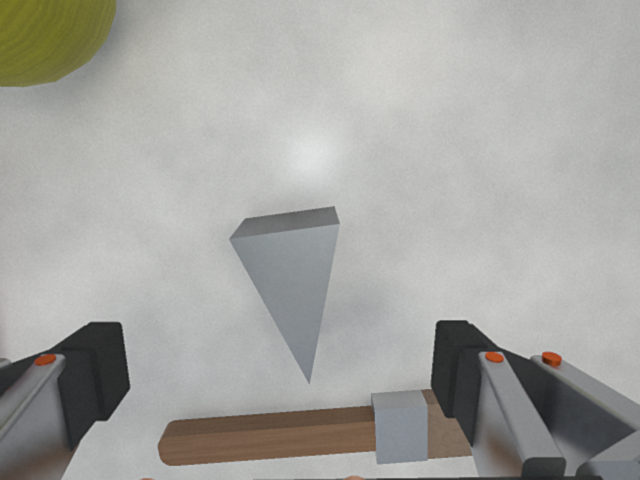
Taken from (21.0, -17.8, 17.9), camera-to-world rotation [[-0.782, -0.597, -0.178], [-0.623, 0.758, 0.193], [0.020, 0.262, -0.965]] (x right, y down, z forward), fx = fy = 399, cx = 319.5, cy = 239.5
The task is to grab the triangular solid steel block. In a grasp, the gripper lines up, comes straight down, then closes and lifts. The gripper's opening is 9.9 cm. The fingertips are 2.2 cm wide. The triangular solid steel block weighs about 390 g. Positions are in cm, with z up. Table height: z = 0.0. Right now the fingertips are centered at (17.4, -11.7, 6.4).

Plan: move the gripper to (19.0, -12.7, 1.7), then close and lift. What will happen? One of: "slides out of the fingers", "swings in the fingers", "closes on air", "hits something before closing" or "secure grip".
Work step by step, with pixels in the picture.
Open fingertips: (156, 258) and (390, 258)
Their height above the table: 1.7 cm
Way in: clear.
The fingers overlap it by 1.9 cm from their tips.
Width at the pads: 3.9 cm
Once gripped, the pads press on it about 15° from head-on.
Weight: about 390 g
Center of mass: (295, 270), 0.6 cm horizontally from the middle of where it's gripped
The pads can hold that.
Answer: secure grip

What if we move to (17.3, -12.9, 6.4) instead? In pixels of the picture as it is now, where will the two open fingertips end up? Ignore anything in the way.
(149, 331) and (459, 330)

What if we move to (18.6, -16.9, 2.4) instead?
(218, 191) and (472, 191)
